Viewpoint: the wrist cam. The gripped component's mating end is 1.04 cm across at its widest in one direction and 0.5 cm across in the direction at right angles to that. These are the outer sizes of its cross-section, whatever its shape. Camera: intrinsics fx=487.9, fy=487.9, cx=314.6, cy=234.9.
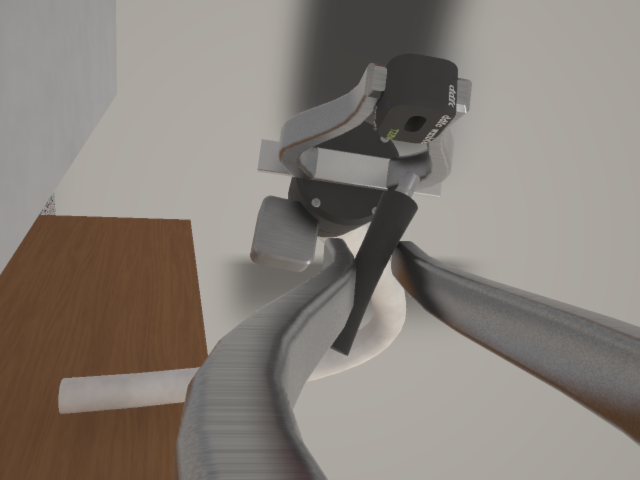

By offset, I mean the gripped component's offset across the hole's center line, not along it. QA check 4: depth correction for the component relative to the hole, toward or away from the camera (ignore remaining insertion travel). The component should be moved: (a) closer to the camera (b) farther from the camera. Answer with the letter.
b
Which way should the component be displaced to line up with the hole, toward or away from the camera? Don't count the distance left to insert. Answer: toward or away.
away
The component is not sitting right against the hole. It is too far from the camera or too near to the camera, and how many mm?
Too near to the camera, by 4.7 mm.
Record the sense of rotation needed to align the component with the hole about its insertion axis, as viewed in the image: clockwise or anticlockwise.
clockwise
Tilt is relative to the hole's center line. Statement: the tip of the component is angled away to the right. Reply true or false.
true
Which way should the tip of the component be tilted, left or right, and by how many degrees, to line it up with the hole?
Left, 20.1 degrees
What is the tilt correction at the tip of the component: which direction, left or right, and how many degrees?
Left, 20.1°
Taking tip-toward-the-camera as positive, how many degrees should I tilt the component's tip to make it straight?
4.2 degrees
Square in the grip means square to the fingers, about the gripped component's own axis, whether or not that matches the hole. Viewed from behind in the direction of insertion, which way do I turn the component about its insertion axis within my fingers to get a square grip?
Clockwise
